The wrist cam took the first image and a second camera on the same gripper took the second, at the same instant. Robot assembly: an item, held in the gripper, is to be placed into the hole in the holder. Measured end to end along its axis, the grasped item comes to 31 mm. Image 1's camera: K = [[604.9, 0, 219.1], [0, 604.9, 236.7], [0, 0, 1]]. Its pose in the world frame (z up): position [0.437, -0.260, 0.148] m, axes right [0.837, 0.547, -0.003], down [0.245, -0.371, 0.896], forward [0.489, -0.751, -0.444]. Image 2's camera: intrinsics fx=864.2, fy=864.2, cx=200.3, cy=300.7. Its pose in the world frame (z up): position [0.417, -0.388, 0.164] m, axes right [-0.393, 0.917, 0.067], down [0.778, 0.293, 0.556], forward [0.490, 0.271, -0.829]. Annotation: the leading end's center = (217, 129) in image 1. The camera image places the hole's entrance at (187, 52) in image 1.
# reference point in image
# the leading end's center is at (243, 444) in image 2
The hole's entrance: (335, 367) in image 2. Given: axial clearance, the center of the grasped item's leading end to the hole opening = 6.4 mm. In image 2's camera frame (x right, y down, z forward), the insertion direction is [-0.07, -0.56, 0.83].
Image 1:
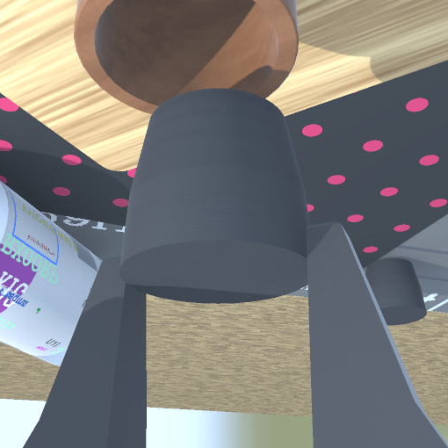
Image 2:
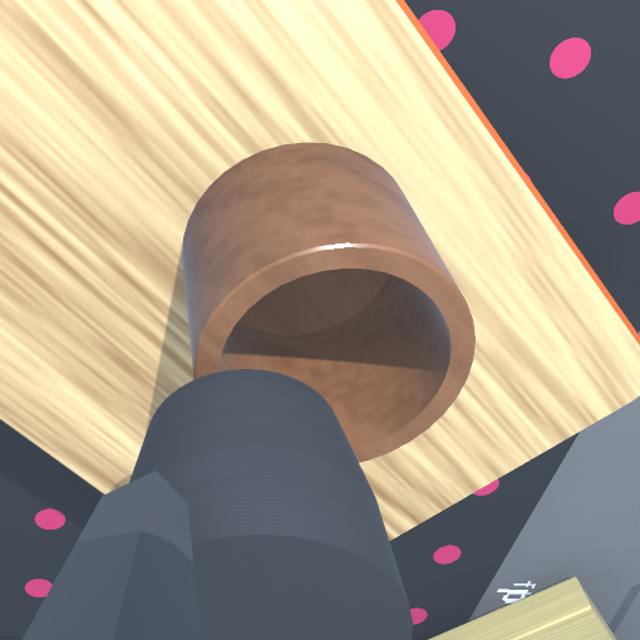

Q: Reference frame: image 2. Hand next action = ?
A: Swing the item's tail end 4 deg right, pivoting on its leading end. Shift the item 1.52 cm right and 0.48 cm toward the camera. Then push it straight in.

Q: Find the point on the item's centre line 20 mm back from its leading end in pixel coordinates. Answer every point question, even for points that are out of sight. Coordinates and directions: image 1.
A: (217, 221)

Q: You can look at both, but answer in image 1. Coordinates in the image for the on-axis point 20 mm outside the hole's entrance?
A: (183, 142)

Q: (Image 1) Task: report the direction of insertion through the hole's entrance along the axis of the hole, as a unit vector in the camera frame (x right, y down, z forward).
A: [0.00, -0.90, 0.44]

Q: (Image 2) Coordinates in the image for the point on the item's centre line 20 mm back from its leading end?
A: (250, 559)

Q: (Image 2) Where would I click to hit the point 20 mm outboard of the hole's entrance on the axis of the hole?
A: (366, 467)

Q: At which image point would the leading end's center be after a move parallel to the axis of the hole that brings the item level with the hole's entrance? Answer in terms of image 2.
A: (238, 414)

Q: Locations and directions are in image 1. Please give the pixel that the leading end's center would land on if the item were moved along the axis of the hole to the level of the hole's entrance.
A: (217, 104)

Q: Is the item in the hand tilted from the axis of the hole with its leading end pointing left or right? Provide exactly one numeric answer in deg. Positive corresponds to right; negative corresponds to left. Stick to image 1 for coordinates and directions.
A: 0
